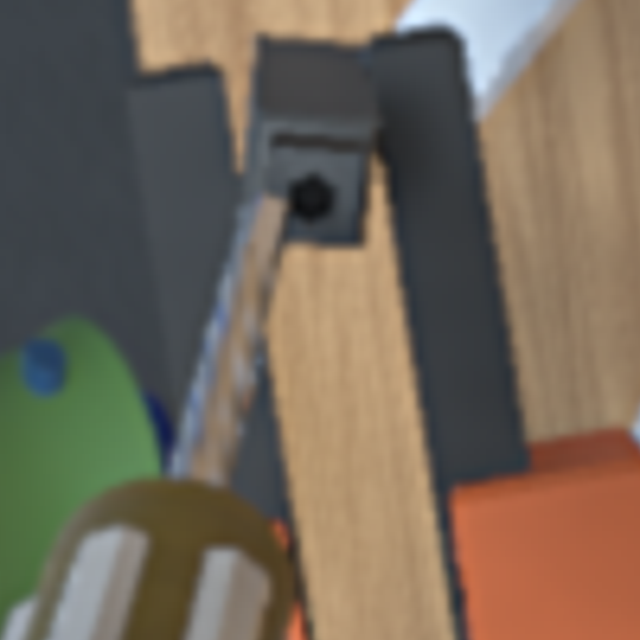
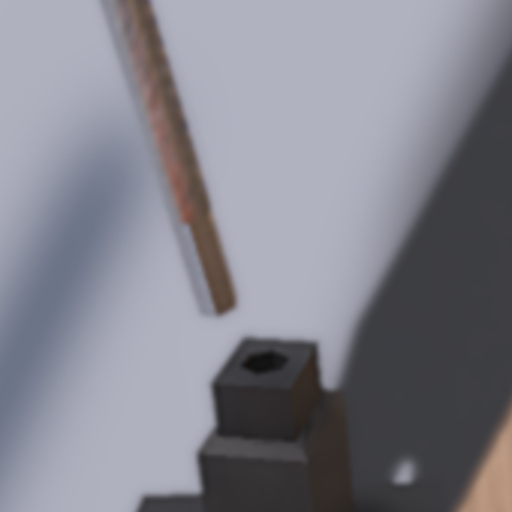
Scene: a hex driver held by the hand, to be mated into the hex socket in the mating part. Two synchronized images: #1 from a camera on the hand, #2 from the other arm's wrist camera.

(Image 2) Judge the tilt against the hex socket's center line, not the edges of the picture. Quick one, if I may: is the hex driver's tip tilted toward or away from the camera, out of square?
Away
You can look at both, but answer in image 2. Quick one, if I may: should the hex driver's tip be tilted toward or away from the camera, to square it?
Toward
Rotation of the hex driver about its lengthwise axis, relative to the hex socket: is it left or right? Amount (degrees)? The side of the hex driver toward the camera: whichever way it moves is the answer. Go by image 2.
Hard to tell from this view: probably between 10° left and 22° right. I'd look again from closer, or from another side.
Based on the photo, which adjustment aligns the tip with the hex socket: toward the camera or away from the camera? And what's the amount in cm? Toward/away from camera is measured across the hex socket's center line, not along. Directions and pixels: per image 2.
Toward, 0.12 cm
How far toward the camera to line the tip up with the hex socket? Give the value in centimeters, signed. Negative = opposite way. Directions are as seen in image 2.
0.12
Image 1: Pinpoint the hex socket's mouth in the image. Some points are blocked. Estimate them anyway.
[312, 199]
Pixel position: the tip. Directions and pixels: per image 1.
[267, 215]
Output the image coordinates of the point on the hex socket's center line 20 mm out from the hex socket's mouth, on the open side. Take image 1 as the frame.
[318, 269]
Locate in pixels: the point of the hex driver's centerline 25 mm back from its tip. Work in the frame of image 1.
[231, 355]
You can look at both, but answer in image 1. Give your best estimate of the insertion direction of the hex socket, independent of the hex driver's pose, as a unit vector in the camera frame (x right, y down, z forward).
[-0.10, -0.15, 0.98]
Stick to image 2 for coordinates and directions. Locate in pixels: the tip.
[219, 307]
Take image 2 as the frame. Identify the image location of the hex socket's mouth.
[265, 361]
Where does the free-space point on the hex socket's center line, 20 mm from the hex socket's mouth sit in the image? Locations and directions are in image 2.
[241, 153]
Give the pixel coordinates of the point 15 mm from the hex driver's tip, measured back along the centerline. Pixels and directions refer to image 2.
[174, 160]
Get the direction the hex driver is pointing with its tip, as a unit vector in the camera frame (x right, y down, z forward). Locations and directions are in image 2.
[0.14, 0.88, 0.45]
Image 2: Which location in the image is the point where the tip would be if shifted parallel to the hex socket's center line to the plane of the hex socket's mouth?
[226, 360]
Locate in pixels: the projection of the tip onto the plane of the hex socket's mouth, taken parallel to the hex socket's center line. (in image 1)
[267, 198]
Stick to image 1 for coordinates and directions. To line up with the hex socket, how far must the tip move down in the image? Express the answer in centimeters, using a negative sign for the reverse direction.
0.01
